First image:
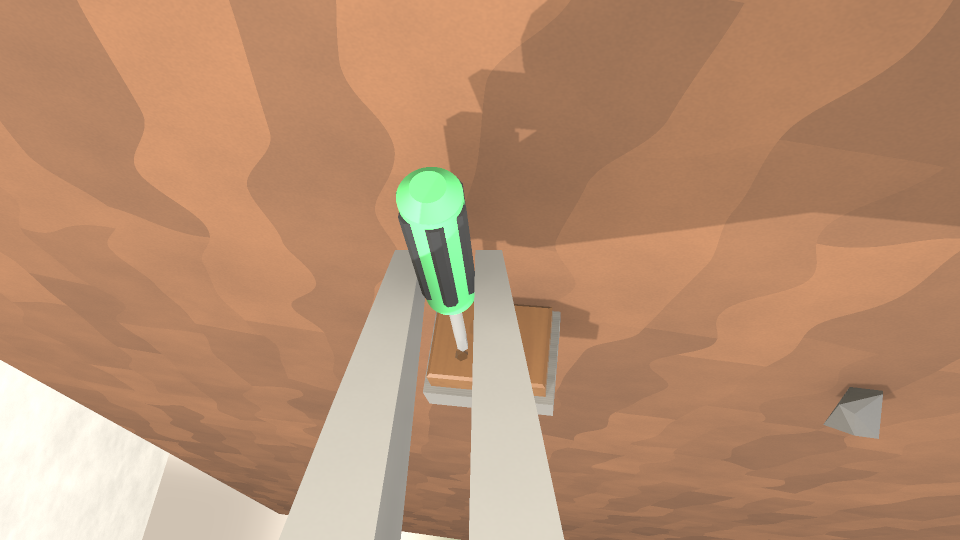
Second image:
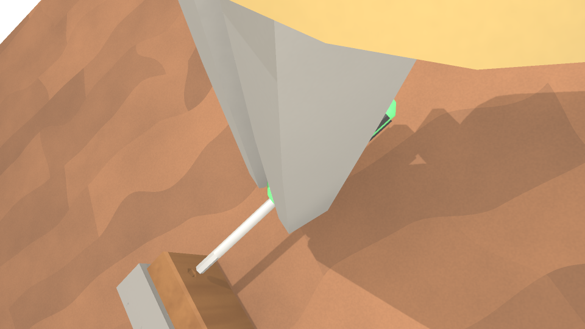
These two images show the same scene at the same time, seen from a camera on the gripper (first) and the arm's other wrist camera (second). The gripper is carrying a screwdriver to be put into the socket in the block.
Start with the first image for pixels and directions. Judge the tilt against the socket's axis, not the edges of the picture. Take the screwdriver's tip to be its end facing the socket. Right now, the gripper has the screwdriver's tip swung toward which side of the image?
Left
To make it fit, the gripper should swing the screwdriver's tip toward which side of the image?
Right
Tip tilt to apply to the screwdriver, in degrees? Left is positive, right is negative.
-2°
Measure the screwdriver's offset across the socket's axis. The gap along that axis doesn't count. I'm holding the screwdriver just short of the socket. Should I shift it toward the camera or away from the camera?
I should shift it toward the camera.
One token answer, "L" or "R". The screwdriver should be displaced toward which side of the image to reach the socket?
L
